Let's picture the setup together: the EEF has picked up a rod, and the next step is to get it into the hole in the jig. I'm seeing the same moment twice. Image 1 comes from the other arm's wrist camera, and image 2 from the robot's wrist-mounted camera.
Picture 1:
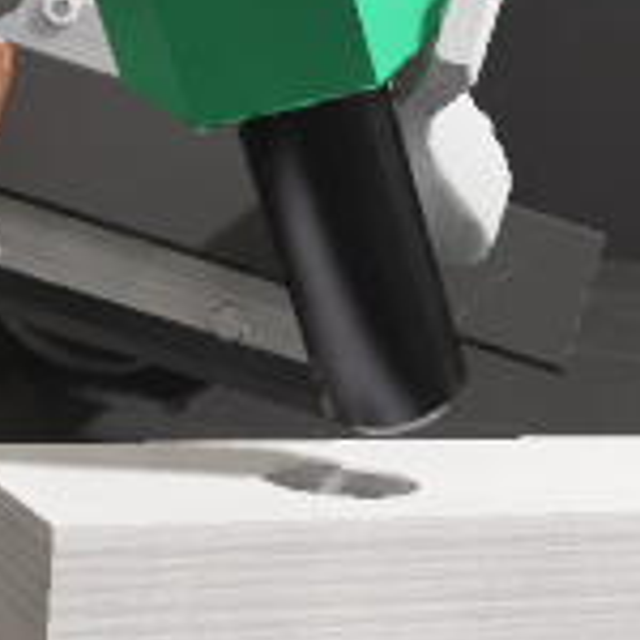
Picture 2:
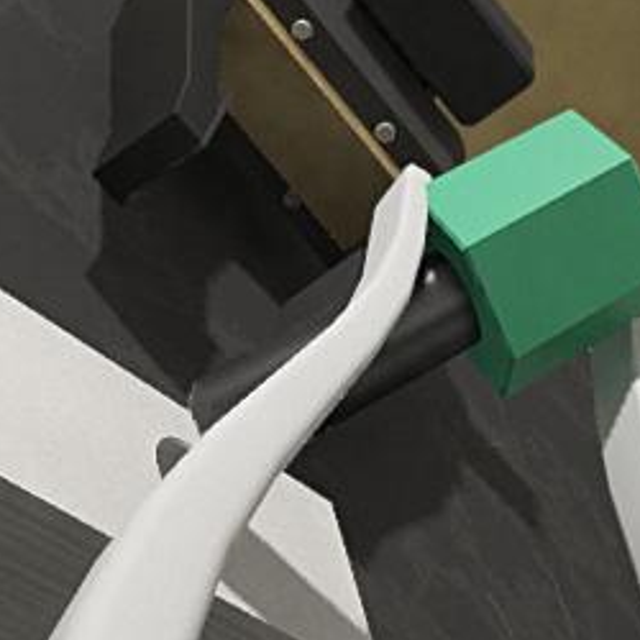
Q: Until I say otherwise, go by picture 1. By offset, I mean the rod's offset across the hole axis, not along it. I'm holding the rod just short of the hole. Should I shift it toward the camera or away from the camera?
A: I should shift it toward the camera.
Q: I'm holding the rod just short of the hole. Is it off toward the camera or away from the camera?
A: It's off away from the camera.
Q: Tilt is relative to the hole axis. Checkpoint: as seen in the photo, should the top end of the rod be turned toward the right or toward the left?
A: right
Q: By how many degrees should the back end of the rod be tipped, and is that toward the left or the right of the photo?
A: 18°, toward the right.
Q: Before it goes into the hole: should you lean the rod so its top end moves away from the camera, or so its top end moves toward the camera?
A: away
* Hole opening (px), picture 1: [339, 479]
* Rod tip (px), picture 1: [400, 406]
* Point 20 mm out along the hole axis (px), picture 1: [358, 251]
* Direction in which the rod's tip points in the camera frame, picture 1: [0.29, 0.84, 0.46]
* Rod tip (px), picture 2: [202, 438]
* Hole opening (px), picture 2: [196, 486]
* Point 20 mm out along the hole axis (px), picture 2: [319, 374]
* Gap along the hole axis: 6.2 mm
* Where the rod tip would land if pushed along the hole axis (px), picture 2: [163, 473]
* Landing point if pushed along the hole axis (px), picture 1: [394, 474]
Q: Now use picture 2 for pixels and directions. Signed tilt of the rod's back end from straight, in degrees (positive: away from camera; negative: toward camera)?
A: +26°
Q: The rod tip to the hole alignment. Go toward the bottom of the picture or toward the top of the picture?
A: Down
